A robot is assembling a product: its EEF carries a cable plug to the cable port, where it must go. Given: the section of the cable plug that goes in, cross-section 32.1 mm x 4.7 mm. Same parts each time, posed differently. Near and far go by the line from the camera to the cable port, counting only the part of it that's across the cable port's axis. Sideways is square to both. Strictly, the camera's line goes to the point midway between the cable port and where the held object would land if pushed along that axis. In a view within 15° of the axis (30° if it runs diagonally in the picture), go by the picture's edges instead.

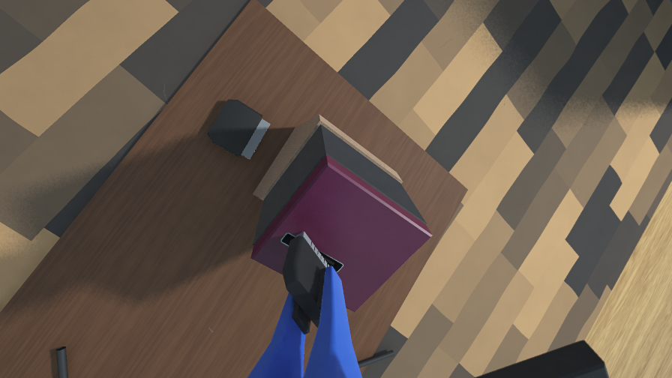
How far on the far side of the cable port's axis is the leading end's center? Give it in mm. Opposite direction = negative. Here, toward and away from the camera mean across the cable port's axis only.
1.8
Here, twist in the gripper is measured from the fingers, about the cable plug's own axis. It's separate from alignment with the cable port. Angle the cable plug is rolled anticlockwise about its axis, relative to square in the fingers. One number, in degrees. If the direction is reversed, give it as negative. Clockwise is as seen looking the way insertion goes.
4
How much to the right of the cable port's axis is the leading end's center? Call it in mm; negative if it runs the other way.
2.5
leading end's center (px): [318, 258]
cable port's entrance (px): [313, 253]
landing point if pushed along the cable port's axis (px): [318, 256]

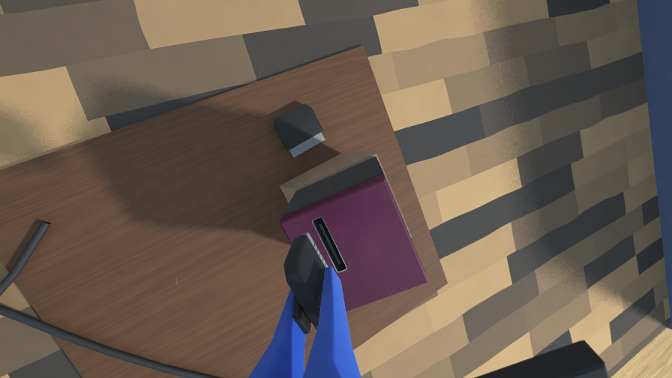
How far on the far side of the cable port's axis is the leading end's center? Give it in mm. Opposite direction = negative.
-0.4
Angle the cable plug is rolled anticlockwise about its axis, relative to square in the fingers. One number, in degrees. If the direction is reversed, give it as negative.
0
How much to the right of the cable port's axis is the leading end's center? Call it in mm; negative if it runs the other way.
-3.6
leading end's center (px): [320, 261]
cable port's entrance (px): [329, 245]
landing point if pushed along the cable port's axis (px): [323, 243]

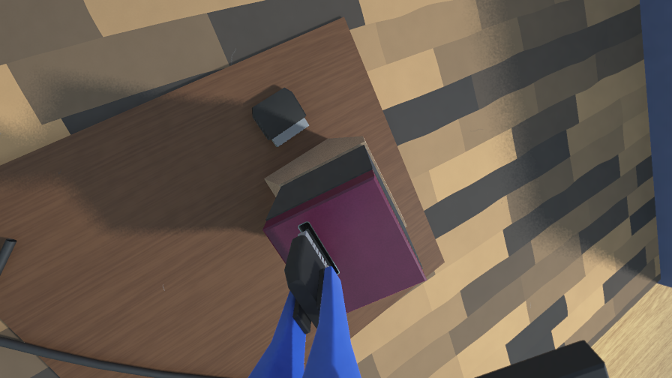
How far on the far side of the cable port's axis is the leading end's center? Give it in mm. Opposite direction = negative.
0.0
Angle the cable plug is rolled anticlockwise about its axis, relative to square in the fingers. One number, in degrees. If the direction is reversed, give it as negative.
0
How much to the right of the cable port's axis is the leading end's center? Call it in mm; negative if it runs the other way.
0.0
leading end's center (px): [318, 258]
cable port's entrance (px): [319, 250]
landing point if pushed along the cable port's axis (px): [319, 250]

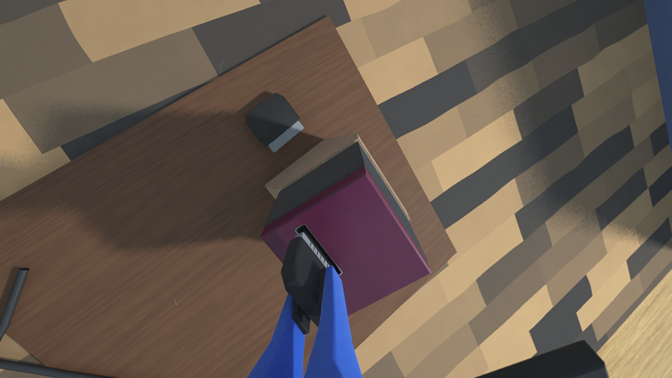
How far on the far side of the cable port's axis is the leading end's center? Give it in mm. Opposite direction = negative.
0.0
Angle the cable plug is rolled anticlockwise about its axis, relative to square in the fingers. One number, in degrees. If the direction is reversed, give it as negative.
6
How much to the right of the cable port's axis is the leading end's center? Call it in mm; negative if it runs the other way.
0.0
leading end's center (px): [318, 258]
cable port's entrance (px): [319, 252]
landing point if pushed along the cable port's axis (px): [319, 252]

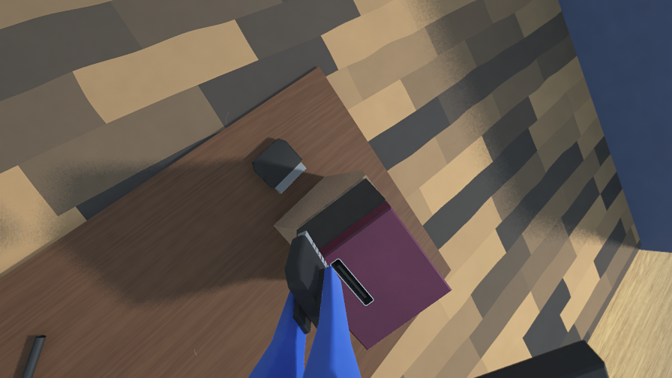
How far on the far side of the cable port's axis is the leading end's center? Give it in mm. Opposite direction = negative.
-25.5
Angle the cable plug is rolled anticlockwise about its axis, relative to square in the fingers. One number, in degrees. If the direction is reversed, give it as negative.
0
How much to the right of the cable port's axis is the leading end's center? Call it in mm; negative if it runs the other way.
-13.8
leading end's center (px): [318, 258]
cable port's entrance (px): [352, 282]
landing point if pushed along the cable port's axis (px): [316, 246]

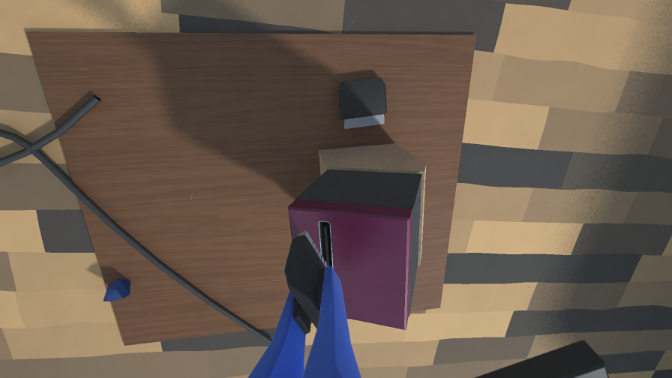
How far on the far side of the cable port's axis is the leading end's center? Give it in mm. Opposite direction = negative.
-2.0
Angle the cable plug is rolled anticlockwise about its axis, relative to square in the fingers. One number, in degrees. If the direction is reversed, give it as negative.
0
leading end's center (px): [318, 258]
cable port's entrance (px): [326, 250]
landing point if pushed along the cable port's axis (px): [326, 247]

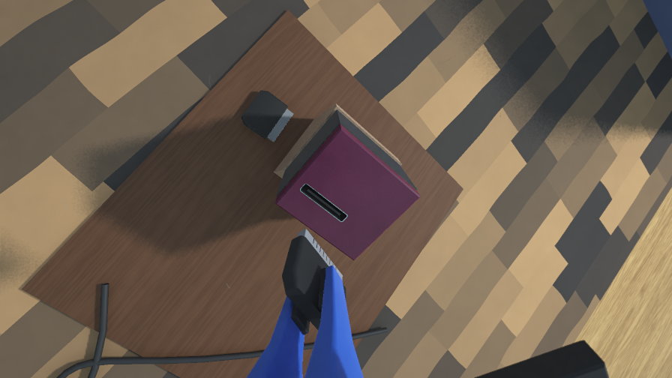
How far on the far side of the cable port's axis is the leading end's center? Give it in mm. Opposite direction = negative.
5.2
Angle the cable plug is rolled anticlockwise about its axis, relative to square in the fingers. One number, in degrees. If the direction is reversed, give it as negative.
4
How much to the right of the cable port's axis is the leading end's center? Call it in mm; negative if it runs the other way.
-1.4
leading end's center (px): [321, 254]
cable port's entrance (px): [324, 203]
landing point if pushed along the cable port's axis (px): [321, 210]

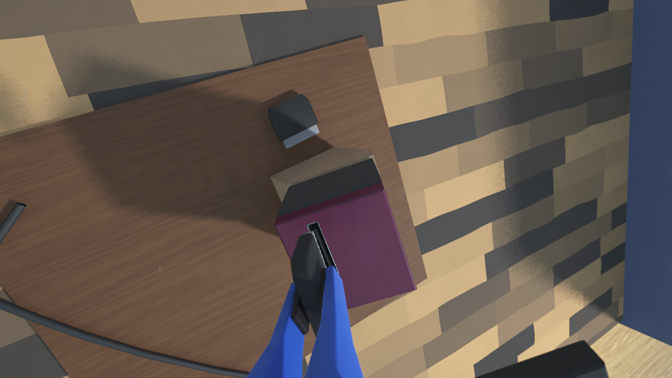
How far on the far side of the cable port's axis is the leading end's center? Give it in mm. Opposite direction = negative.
-4.4
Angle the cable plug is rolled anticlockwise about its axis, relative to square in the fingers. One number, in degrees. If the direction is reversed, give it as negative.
-10
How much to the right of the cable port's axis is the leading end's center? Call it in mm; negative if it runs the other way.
-1.4
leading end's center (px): [319, 261]
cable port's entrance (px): [323, 249]
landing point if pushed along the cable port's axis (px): [321, 242]
